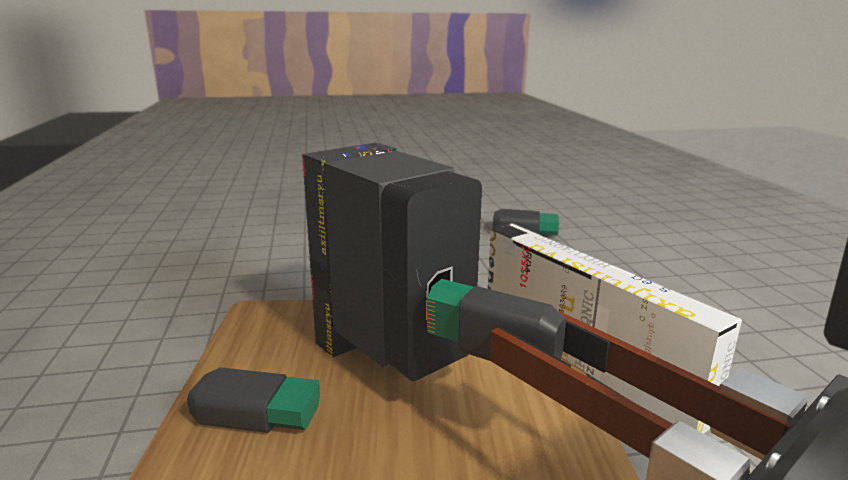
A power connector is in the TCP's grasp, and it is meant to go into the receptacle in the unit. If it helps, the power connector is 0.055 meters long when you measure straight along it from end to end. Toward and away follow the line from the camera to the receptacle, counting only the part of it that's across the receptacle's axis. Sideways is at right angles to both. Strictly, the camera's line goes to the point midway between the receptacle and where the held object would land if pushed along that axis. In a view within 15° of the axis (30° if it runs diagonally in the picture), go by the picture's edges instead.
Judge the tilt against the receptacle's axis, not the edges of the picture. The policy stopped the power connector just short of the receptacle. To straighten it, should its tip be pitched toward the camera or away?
Its tip should be pitched away from the camera.
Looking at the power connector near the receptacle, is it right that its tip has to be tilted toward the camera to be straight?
No
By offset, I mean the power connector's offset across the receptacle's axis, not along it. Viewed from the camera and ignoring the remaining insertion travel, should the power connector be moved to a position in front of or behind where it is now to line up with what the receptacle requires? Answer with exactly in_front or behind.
behind
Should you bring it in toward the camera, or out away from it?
Out away from it
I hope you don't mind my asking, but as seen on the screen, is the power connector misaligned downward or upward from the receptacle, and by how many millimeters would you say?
Downward, 5.6 mm
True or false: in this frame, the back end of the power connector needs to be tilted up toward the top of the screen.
False
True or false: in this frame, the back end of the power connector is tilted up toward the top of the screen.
True
